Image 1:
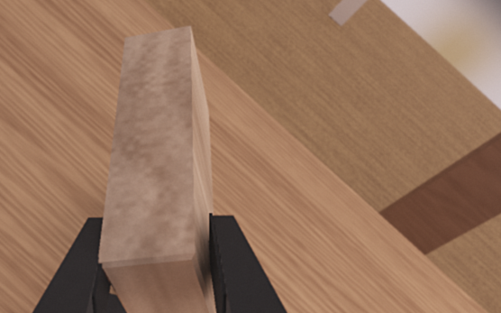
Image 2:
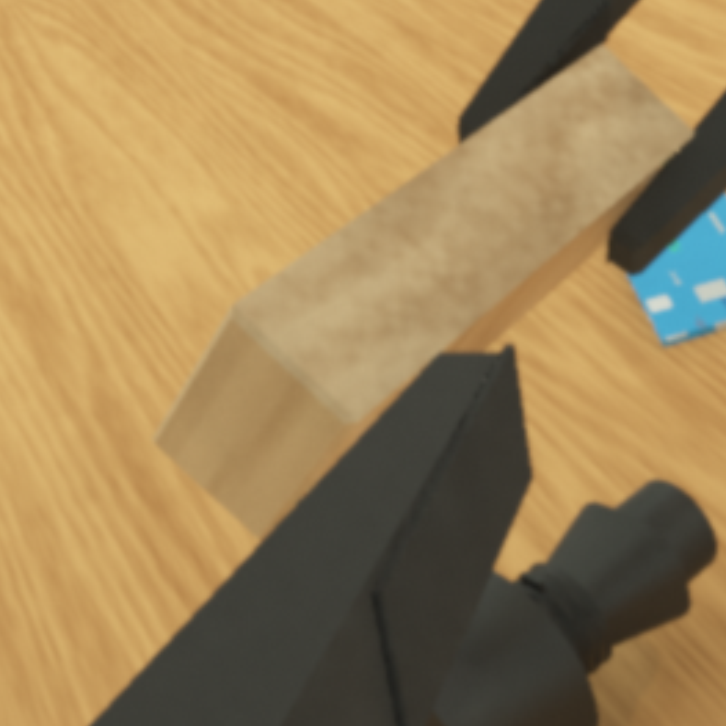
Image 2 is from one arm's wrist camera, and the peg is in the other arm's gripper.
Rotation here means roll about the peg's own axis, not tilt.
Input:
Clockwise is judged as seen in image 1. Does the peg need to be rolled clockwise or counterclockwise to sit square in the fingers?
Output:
clockwise
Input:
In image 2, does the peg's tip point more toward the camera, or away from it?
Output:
toward
